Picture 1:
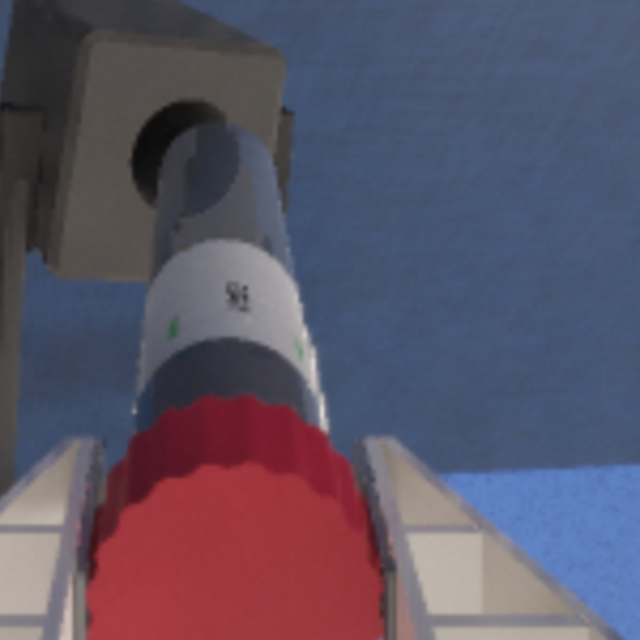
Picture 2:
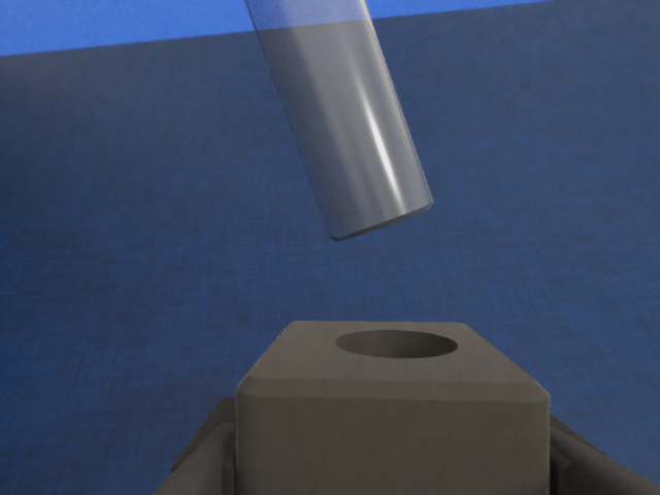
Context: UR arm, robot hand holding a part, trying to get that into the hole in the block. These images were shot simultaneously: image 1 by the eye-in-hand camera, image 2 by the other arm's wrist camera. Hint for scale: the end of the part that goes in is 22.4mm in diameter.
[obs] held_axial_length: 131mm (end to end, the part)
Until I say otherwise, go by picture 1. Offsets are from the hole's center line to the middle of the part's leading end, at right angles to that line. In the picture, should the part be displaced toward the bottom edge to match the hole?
Yes
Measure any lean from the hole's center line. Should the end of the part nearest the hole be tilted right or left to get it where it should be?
left
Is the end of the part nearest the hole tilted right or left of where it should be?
right
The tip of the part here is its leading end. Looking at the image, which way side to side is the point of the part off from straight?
Right
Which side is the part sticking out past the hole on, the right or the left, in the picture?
left
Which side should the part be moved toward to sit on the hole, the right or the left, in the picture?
right
